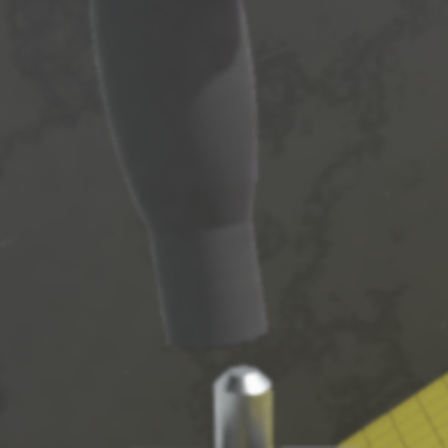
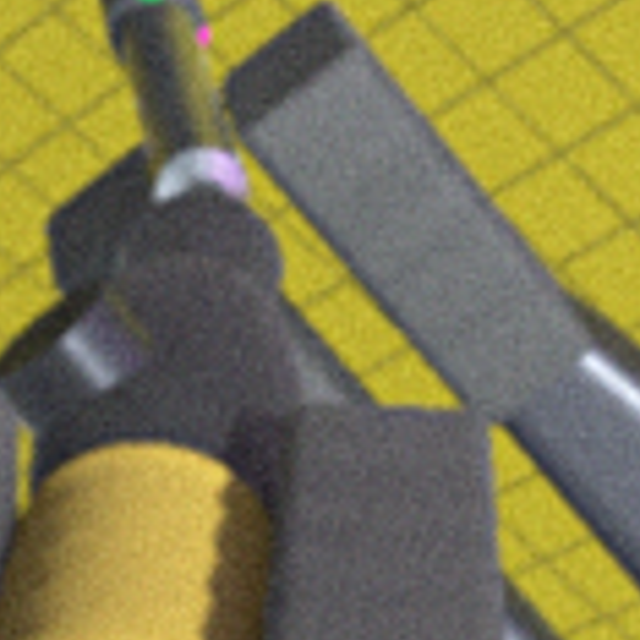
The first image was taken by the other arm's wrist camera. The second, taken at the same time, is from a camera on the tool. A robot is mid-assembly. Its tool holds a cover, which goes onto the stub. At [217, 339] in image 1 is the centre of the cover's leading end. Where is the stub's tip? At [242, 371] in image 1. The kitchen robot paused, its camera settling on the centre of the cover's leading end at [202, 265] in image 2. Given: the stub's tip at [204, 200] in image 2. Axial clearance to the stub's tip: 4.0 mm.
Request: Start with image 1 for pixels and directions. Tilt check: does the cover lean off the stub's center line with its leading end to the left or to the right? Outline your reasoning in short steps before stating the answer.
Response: Leading end at [217, 339]
30 mm back along its center line: [168, 21]
If it were straight, that would be at [205, 19]
The difference has a component of 38.1 px to the left
At about 11.04 px/mm, that's 38.1 / 11.04 = 3.5 mm
Its tail end leans asin(3.5 / 30) = 7° that way, so its leading end points to the right
Answer: right

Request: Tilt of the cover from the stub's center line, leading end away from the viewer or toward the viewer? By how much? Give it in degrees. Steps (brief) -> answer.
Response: If it were straight, the cover would be seen about 73° from end-on
It's seen about 79° from end-on
Its tail end leans 79 - 73 = 6° away from the viewer, so its leading end points toward the viewer
Answer: 6° toward

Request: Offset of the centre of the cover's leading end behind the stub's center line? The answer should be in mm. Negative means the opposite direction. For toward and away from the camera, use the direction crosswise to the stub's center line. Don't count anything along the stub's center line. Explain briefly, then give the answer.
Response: Image 1: leading end at [217, 339], stub at [242, 371]
Image 2: leading end at [202, 265], stub at [204, 200]
Let g be the gap along the axis, d the offset away from image 1's camera, and s the offset to the right in image 1
s ≈ -2.3 mm
In image 1 it looks 3.3 mm out along the axis: 0.95 g + 0.32 d = 3.3
In image 2 it looks 3.8 mm out along the axis: 0.34 g - 0.83 d - 0.45 s = 3.8
Solving: g = 4.0 mm, d = -1.7 mm
Answer: -1.7
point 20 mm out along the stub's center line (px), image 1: [235, 172]
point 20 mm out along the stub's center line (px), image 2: [237, 317]
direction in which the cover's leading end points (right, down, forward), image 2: [0.02, -0.40, 0.92]
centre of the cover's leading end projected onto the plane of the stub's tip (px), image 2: [196, 243]
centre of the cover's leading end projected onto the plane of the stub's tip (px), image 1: [219, 377]

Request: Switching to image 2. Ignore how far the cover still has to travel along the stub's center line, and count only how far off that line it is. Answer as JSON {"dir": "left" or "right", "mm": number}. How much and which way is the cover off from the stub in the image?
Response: {"dir": "left", "mm": 1.2}

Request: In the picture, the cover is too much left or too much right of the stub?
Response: Too much left
